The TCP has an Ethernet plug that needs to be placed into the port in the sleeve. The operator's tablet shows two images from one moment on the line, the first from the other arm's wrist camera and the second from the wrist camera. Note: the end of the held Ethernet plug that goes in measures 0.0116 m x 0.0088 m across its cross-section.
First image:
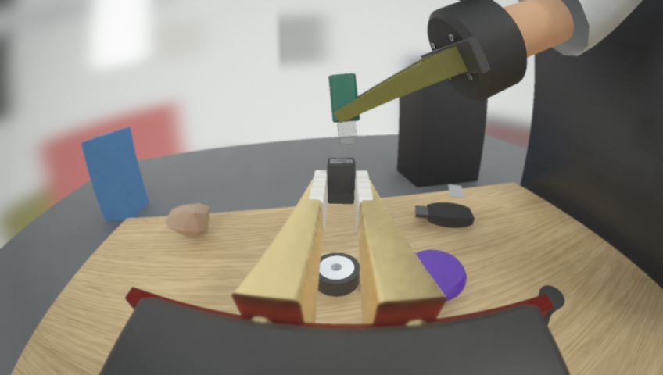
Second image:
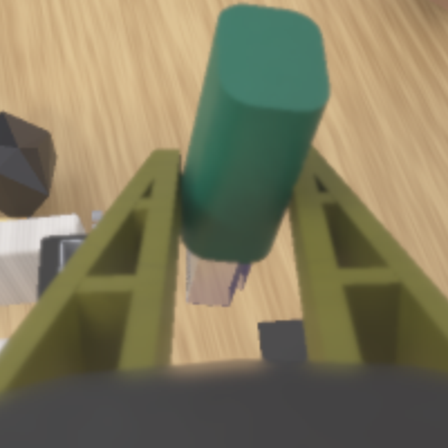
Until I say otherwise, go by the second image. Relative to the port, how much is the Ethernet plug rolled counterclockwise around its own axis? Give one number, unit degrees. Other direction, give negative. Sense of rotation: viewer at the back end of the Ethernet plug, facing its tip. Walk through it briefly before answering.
Across its tip, its midline runs from (178,271) to (235,276)
Matched to the port, that would run from (178,272) to (235,275)
So it's rolled about 2° clockwise
Answer: -2
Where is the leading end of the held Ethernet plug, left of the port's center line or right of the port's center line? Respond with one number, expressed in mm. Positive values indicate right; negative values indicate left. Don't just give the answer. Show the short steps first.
Tip at (207,274), port at (83,273)
Gap along the axis ≈ 5.4 mm
Pushed straight in, it lands at (208,290)
Its miss has a component of 119.1 px right
Scale that way ≈ 6.26 px/mm
Offset = 119.1 / 6.26 = 19.0 mm
Answer: 19.0
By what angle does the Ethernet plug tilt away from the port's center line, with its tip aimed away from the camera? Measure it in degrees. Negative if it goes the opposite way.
-4
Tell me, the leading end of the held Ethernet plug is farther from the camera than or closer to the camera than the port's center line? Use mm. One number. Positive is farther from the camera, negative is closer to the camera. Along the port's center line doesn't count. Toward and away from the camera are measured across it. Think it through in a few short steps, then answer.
The second image: tip at (207,274), port at (83,273)
The first image: tip at (348,144), port at (341,161)
Let g be the gap along the axis, d the offset away from the second image's camera, and s the offset to the right in the second image
s ≈ 19.0 mm
In the second image it looks -5.7 mm out along the axis: 0.51 g + 0.86 d - 0.11 s = -5.7
In the first image it looks 11.0 mm out along the axis: 0.96 g - 0.04 d + 0.29 s = 11.0
Solving: g = 5.4 mm, d = -7.4 mm
Answer: -7.4
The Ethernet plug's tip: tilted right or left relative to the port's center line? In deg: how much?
left, 12°
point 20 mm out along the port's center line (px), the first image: (341,126)
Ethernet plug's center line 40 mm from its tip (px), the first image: (342,83)
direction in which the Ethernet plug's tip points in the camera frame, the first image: [0.09, 0.98, 0.19]
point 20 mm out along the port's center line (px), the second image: (63,205)
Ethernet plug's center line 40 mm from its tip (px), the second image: (263,85)
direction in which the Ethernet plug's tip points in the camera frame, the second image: [-0.18, 0.61, 0.77]
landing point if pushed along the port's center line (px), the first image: (348,152)
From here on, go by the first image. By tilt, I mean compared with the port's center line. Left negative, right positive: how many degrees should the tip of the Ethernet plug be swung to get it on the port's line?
-5°
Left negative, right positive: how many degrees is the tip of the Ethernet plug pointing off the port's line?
5°
